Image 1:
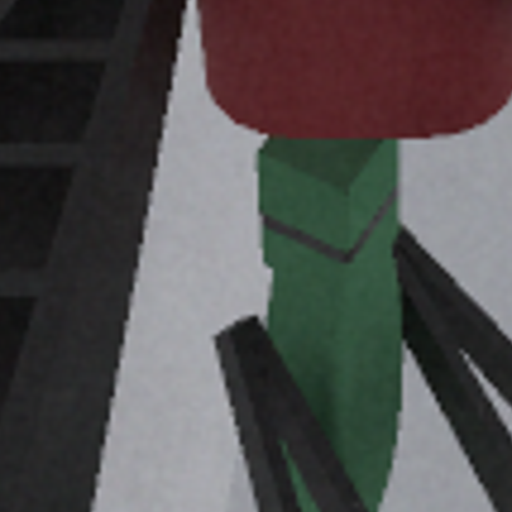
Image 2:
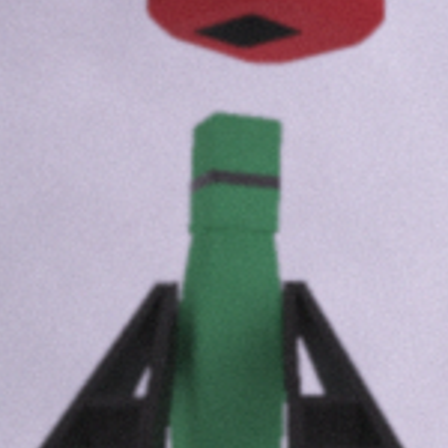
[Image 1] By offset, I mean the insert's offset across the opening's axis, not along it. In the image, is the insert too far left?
Yes

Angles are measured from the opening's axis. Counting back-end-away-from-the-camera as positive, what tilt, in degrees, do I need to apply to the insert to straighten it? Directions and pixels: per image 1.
3 degrees

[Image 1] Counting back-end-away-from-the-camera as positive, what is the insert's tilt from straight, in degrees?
-3 degrees

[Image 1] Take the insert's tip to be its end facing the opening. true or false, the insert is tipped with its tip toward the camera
false
